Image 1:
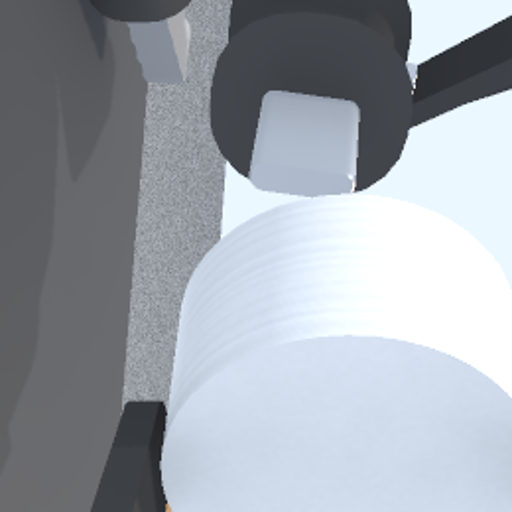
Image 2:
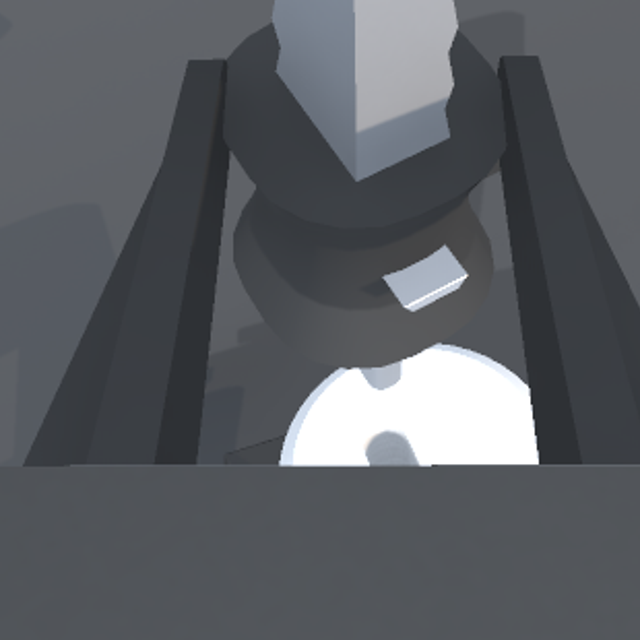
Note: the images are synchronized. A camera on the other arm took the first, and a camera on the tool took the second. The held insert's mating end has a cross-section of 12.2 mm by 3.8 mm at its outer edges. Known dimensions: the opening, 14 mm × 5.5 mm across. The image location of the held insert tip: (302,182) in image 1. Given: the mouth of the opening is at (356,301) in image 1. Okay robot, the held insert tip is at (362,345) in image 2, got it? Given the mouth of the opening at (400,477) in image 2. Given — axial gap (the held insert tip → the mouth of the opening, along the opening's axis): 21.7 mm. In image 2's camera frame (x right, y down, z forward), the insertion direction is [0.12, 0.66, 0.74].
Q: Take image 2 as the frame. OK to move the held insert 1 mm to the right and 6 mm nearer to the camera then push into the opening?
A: No. Swing the held insert's back end 5° to the left, pivoting on its leading end. Twist it 8° clockwise, as seen from its back end. Then make that move, and guide it straight in.

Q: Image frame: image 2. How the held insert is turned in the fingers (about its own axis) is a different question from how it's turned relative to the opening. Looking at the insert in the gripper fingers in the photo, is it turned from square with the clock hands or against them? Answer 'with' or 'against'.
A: against

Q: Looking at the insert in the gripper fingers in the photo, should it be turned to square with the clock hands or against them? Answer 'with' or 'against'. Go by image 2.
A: with
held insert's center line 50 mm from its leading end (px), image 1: (322,13)
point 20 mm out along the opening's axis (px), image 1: (353,190)
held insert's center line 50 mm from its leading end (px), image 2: (360,41)
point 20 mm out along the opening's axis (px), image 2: (385,397)
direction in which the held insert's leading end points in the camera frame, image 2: [0.02, 0.66, 0.75]
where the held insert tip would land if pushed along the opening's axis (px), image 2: (380,435)
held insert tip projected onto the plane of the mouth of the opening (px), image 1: (298,301)
